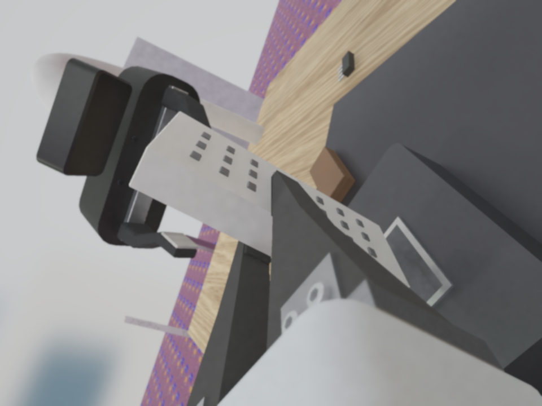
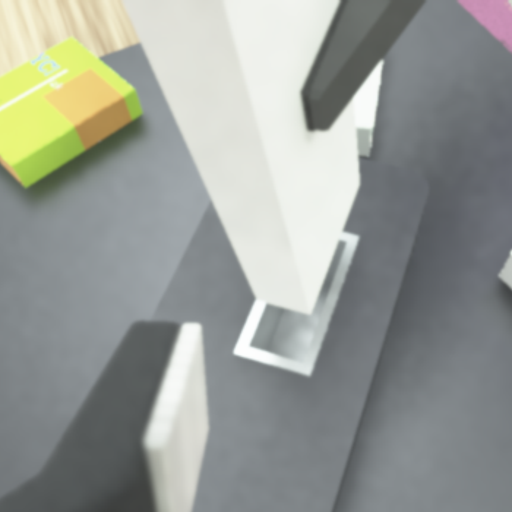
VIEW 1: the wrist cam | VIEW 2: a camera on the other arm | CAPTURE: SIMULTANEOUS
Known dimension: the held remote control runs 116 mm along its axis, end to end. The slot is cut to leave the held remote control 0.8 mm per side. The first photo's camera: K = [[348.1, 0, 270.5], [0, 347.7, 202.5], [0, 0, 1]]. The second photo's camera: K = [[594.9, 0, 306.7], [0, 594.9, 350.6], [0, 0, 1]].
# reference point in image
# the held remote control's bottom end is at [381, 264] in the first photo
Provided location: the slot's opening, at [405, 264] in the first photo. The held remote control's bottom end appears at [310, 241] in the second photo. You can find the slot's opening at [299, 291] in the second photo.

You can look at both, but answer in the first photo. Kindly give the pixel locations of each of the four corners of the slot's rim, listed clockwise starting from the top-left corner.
[396, 224], [442, 285], [416, 312], [377, 248]

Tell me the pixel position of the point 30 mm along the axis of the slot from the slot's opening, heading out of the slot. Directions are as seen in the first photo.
[359, 246]

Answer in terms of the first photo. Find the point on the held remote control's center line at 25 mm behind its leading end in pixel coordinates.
[340, 242]

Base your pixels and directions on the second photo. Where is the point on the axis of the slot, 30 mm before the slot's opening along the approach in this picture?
[297, 236]

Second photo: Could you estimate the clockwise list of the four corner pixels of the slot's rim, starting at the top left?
[296, 228], [347, 241], [303, 363], [247, 346]

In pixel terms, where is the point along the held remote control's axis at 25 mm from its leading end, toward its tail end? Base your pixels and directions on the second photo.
[299, 192]

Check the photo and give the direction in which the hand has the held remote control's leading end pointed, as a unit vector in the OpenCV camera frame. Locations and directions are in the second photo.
[0.12, 0.36, 0.93]

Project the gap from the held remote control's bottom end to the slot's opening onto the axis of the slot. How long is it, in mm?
18.7 mm

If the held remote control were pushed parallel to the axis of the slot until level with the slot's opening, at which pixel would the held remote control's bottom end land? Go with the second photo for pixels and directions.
[310, 274]

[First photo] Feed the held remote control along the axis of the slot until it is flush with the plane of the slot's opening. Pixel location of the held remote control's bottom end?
[410, 275]

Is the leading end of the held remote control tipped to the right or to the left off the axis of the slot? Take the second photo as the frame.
right

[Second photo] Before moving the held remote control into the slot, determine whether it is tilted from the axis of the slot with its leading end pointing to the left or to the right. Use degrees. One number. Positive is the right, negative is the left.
+6.4

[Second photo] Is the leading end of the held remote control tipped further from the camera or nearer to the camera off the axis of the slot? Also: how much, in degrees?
4.6° further

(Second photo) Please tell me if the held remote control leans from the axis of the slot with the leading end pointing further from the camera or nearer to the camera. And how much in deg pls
4.6° further

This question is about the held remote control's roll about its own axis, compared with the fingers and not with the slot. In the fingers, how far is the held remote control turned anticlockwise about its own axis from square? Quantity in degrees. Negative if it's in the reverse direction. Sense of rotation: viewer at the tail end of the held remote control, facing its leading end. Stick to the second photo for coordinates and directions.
0.0

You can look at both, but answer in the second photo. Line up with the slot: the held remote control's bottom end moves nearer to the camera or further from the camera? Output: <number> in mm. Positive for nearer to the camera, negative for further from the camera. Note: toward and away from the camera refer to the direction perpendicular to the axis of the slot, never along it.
+6.5

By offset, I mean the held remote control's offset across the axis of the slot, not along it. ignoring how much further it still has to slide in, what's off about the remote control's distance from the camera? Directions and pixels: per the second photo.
it's too far

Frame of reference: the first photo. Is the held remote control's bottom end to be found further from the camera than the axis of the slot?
no

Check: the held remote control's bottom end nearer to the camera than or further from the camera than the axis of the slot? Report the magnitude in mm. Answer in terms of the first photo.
5.9 mm nearer
